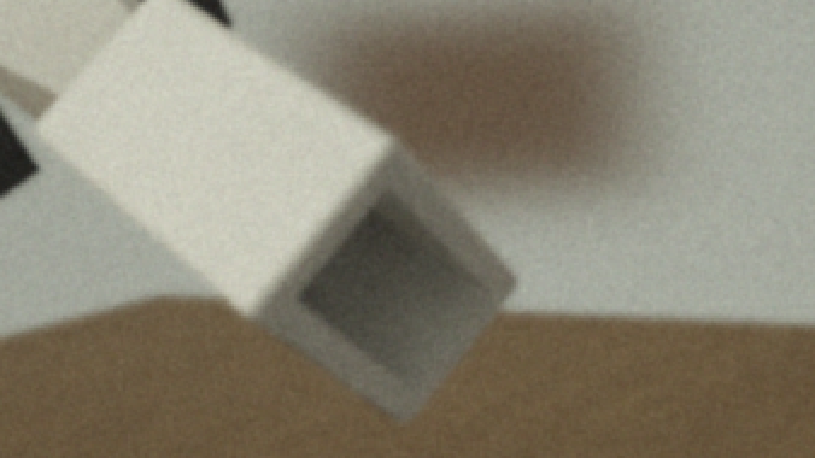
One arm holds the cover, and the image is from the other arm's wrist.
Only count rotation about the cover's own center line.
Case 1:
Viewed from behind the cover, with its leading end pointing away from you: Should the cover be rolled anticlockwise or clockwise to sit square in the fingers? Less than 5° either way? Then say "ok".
Anticlockwise

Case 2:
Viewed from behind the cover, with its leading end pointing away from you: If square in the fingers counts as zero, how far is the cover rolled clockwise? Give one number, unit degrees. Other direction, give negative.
18

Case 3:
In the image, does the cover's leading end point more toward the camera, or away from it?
Toward
